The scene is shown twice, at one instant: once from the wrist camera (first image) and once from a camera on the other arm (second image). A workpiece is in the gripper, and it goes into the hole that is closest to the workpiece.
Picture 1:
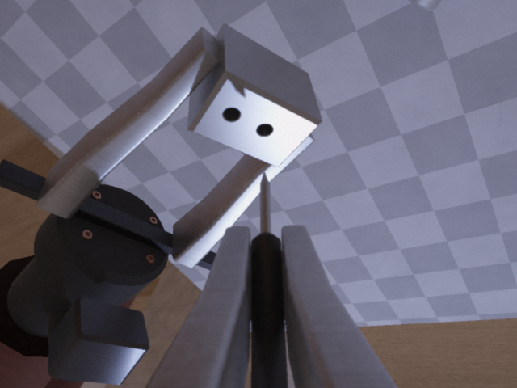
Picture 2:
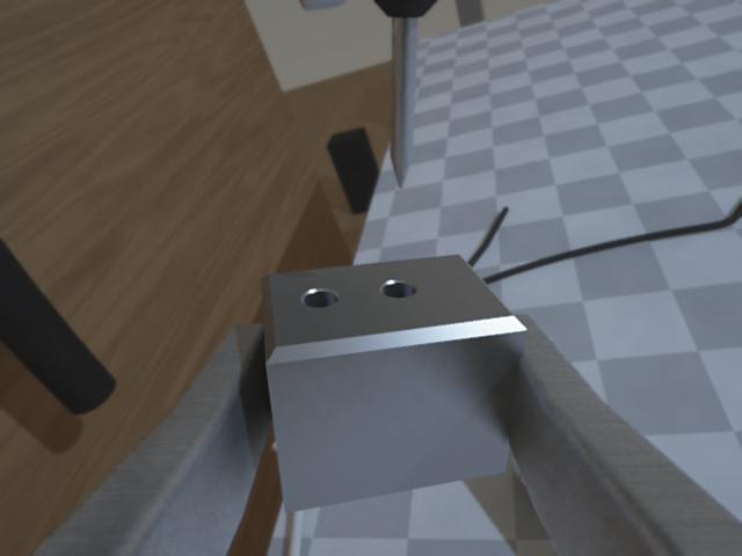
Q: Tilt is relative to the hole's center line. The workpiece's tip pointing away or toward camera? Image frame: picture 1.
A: toward
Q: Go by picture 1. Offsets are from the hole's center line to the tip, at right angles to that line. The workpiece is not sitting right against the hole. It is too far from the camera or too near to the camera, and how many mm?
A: Too far from the camera, by 1.6 mm.
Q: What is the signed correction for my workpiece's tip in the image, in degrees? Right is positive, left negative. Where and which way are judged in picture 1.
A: -4.5°
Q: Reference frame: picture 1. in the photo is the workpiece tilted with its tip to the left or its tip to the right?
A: right
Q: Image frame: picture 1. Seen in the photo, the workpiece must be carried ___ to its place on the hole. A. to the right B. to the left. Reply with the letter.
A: A
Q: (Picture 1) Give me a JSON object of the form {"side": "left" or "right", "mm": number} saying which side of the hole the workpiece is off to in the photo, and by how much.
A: {"side": "left", "mm": 2.1}
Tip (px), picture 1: (264, 172)
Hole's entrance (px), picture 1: (264, 130)
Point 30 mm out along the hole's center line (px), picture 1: (273, 191)
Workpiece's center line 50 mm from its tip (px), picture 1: (267, 319)
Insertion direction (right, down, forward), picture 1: [-0.08, -0.77, 0.63]
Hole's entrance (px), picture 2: (398, 288)
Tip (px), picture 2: (400, 188)
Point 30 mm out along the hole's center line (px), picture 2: (401, 120)
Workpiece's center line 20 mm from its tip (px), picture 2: (404, 54)
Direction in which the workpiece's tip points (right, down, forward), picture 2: [0.01, 0.84, 0.55]
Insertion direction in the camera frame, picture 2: [0.01, 0.89, 0.46]
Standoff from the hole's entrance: 19.8 mm
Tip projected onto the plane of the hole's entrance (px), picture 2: (399, 295)
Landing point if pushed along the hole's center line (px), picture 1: (259, 134)
